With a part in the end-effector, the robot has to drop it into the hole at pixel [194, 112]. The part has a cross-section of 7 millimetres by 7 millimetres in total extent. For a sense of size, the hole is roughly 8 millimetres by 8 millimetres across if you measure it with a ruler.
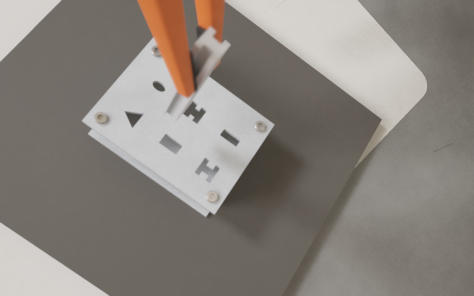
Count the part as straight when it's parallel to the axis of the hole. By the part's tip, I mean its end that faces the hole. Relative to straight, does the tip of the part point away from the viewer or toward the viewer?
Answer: toward

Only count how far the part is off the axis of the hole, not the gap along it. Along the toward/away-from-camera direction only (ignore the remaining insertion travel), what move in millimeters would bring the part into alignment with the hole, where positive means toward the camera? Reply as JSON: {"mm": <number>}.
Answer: {"mm": -10.8}

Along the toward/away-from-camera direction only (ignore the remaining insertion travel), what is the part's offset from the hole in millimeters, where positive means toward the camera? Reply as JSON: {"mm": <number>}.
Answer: {"mm": 10.8}

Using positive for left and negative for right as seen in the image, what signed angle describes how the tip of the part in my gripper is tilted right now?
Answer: 5°

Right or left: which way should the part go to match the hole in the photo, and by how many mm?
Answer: Right, 8.9 mm
